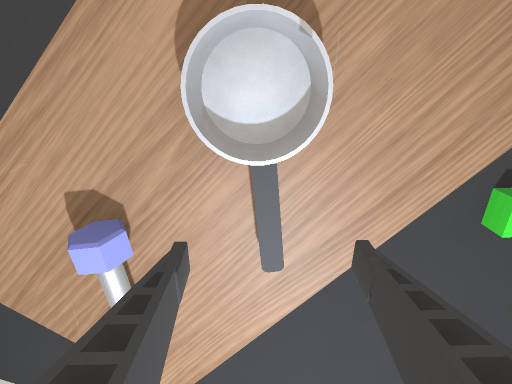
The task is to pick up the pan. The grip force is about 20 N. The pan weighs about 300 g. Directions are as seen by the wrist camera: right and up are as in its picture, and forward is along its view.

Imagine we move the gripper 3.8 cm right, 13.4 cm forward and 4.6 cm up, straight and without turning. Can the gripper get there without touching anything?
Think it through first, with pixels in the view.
Path of the gripper's tip: (271, 255) to (304, 174)
Height above the table: 14.4 cm to 0.3 cm
After 11.9 cm, a finger hits the pan at (253, 191).
Answer: No.
